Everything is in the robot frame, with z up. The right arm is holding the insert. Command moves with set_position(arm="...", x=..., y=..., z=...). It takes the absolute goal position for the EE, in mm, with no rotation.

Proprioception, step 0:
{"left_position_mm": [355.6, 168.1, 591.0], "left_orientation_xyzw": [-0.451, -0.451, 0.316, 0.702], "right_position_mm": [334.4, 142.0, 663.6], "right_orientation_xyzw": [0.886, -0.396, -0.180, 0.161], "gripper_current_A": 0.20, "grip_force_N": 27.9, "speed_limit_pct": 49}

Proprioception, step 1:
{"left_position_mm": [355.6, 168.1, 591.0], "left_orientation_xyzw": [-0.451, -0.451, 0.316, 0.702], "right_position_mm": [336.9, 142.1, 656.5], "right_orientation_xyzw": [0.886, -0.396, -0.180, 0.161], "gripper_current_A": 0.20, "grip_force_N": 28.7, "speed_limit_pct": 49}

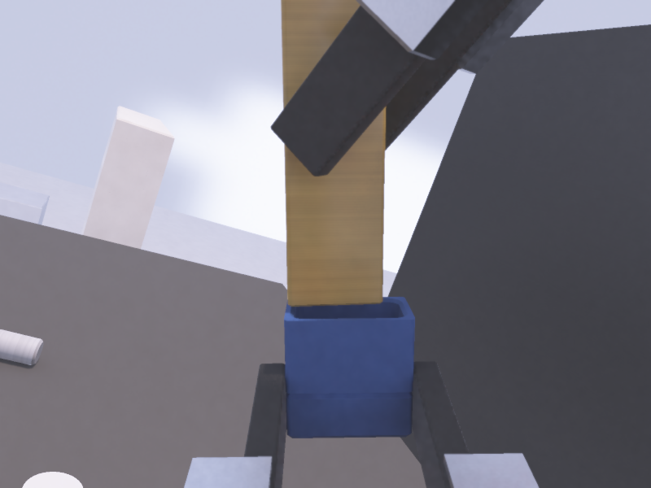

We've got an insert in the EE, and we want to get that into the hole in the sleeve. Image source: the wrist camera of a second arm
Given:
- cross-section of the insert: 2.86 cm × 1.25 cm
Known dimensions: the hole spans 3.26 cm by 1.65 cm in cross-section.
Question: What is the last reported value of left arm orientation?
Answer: [-0.451, -0.451, 0.316, 0.702]
